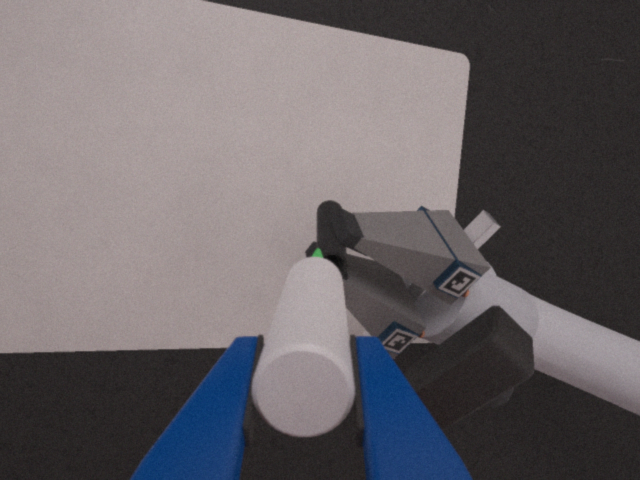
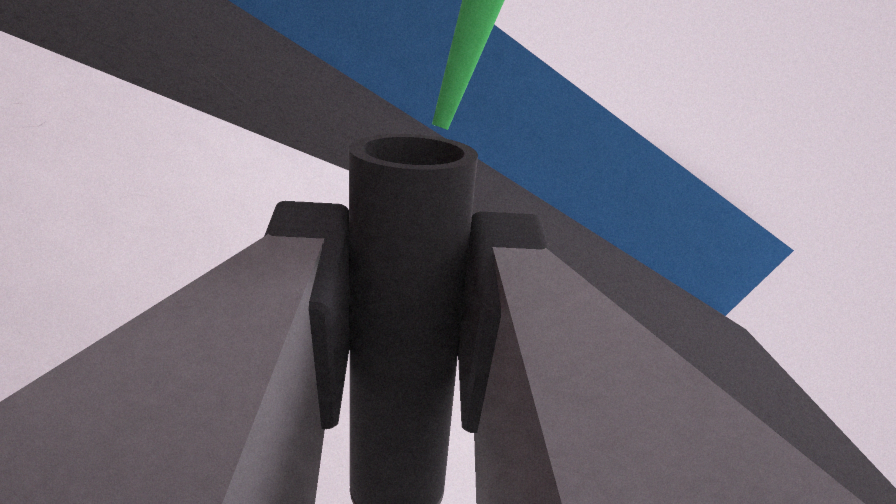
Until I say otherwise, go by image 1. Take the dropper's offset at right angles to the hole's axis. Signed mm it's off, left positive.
6 mm

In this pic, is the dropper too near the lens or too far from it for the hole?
Too near

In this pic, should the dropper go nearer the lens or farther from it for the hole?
Farther

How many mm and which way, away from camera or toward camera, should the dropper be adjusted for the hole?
8 mm away from the camera.

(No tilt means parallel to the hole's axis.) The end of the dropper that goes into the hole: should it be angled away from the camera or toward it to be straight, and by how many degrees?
Toward the camera, 20°

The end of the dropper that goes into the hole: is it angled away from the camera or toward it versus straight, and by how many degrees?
Away from the camera, 20°

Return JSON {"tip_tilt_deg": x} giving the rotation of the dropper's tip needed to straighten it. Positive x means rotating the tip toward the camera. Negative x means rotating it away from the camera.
{"tip_tilt_deg": 20}
